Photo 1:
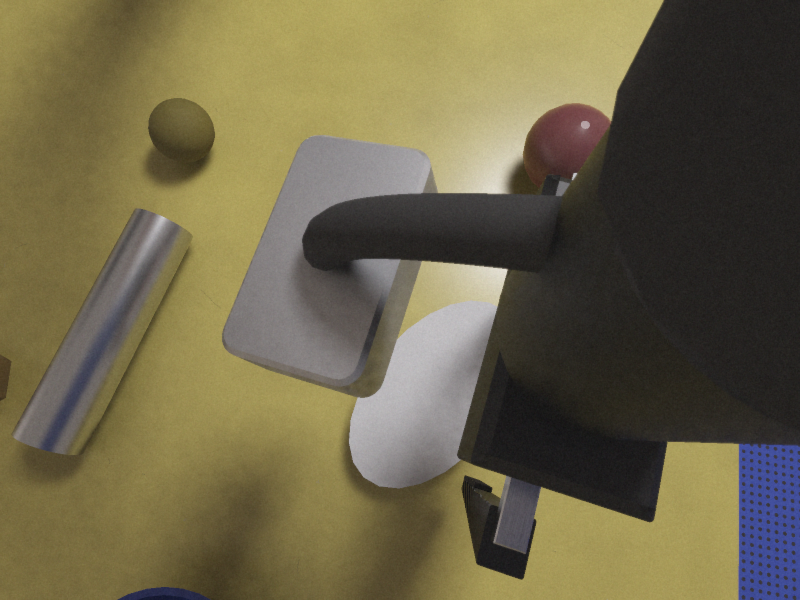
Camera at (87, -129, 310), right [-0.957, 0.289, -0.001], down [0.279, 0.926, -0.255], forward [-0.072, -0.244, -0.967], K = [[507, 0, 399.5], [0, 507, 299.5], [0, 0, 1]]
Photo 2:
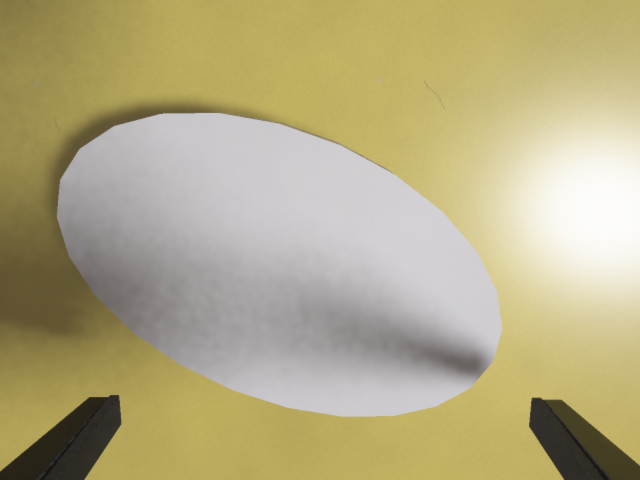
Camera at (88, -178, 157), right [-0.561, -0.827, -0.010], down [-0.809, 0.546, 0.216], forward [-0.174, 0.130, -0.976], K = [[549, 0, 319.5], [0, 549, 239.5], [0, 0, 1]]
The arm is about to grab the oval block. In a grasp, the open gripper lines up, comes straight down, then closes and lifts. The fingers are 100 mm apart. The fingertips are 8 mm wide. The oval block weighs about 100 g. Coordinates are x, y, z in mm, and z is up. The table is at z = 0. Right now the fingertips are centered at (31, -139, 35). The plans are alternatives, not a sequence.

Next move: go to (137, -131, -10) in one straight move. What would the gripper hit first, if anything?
The oval block

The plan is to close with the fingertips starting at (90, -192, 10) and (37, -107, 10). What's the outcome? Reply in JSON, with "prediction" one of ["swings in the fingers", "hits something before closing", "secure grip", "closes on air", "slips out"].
{"prediction": "secure grip"}

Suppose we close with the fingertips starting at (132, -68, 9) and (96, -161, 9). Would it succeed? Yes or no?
No

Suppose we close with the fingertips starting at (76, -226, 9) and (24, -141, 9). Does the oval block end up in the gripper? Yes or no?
No

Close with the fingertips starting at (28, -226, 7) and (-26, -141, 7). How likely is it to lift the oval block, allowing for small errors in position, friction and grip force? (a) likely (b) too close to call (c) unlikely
c

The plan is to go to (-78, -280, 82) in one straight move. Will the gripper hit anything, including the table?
No.
